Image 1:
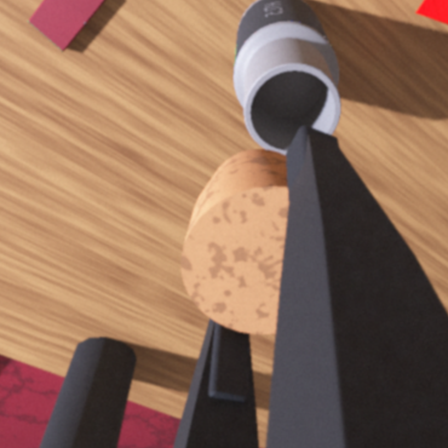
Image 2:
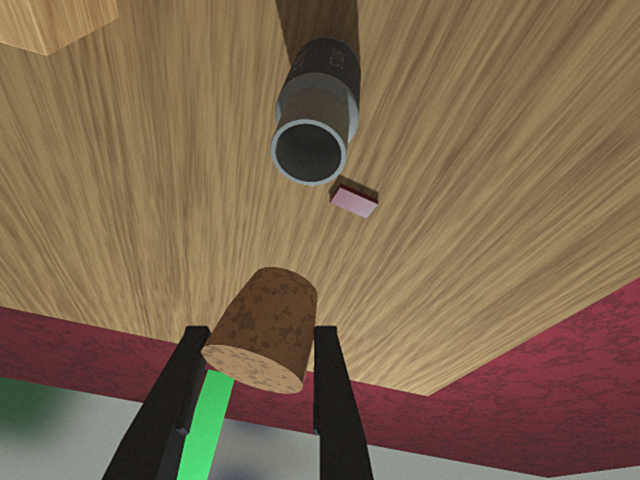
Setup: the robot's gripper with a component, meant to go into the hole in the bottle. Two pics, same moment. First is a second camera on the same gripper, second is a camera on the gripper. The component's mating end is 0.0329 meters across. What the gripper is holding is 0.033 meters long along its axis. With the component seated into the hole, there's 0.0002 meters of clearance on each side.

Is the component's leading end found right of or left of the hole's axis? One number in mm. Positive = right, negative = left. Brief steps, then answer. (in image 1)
Leading end at (259, 197), hole at (292, 113)
Gap along the axis ≈ 68.7 mm
Pushed straight in, it lands at (256, 96)
Its miss has a component of 34.6 px left
Scale that way ≈ 2.59 px/mm
Offset = 34.6 / 2.59 = 13.4 mm
=> -13.4
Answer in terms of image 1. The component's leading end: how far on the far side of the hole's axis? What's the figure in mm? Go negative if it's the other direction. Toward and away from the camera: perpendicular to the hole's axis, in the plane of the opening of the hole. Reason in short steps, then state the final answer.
Image 1: leading end at (259, 197), hole at (292, 113)
Image 2: leading end at (285, 288), hole at (308, 155)
Let g be the gap along the axis, d the offset away from image 1's camera, and s the offset to the right in image 1
s ≈ -13.4 mm
In image 1 it looks 19.3 mm out along the axis: 0.41 g + 0.91 d + 0.08 s = 19.3
In image 2 it looks 51.1 mm out along the axis: 0.56 g - 0.56 d - 0.61 s = 51.1
Solving: g = 68.3 mm, d = -8.4 mm
=> -8.4
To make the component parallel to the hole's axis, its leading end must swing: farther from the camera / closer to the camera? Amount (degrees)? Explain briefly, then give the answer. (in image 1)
Leading end at (259, 197)
30 mm back along its center line: (268, 259)
If it were straight, that would be at (261, 277)
The difference has a component of 15.9 px closer to the camera
At about 3.56 px/mm, that's 15.9 / 3.56 = 4.5 mm
Its tail end leans asin(4.5 / 30) = 9° that way, so its leading end points farther from the camera
=> closer, 9°
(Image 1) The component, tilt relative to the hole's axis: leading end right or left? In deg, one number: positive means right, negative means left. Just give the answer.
-4
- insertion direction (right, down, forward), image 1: [-0.03, -0.62, 0.79]
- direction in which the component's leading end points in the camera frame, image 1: [-0.08, -0.48, 0.87]
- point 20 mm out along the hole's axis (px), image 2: (302, 179)
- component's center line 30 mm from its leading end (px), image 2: (255, 362)
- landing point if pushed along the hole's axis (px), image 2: (307, 180)
